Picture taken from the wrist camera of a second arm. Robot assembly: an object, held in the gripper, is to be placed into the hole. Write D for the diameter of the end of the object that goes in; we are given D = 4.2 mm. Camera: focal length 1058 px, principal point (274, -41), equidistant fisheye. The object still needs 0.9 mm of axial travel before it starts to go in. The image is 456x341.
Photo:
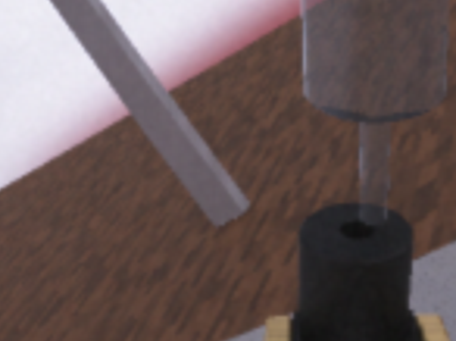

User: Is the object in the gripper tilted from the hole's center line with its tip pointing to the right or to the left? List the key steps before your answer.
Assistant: Tip at (373, 217)
30 mm back along its center line: (375, 9)
If it were straight, that would be at (382, 2)
The difference has a component of 7.3 px to the left
At about 8.37 px/mm, that's 7.3 / 8.37 = 0.9 mm
Its back end leans asin(0.9 / 30) = 2° that way, so its tip points to the right
So: right

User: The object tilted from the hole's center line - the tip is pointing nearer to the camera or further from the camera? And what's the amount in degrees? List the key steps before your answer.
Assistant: Tip at (373, 217)
30 mm back along its center line: (375, 9)
If it were straight, that would be at (382, 2)
The difference has a component of 6.1 px nearer to the camera
At about 2.82 px/mm, that's 6.1 / 2.82 = 2.2 mm
Its back end leans asin(2.2 / 30) = 4° that way, so its tip points further from the camera
So: 4° further

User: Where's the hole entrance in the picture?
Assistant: (356, 229)

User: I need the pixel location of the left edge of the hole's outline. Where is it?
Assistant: (339, 229)

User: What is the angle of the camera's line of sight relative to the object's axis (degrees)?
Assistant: 55

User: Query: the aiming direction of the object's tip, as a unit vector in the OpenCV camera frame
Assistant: [0.04, 0.93, 0.36]

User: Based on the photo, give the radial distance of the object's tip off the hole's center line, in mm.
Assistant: 2.7
